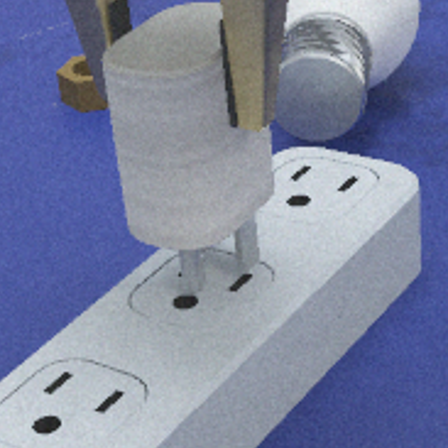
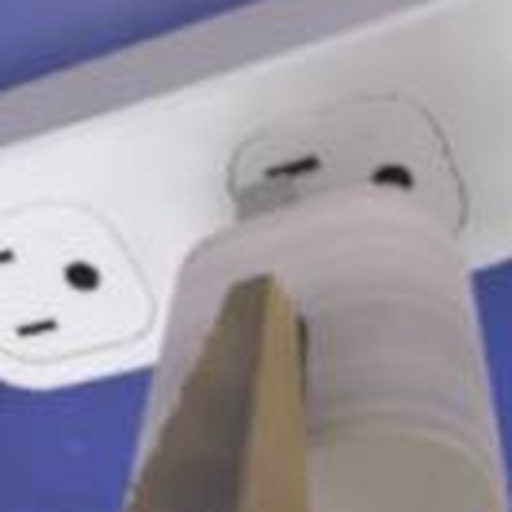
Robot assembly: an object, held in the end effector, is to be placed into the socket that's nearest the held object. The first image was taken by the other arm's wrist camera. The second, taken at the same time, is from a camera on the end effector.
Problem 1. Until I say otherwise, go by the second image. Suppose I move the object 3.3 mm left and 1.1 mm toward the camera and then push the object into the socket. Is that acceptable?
No. That move goes the wrong way. Shift the object 3.3 mm right and 1.1 mm toward the camera. Then guide it straight in.
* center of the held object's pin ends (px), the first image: [210, 273]
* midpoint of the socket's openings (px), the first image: [201, 287]
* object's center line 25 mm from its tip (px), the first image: [197, 168]
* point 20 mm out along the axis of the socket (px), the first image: [190, 204]
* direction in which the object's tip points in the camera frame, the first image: [0.12, 0.83, 0.55]
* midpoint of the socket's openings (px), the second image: [348, 196]
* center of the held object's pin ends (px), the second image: [322, 209]
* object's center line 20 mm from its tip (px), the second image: [320, 306]
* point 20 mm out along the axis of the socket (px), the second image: [350, 290]
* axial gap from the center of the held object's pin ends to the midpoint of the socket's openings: 1.4 mm
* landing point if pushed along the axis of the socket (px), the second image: [323, 204]
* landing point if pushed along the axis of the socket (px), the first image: [211, 279]
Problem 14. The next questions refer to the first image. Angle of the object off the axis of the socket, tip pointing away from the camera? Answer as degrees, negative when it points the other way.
0
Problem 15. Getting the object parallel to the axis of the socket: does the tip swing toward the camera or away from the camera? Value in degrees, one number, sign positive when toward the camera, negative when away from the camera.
0
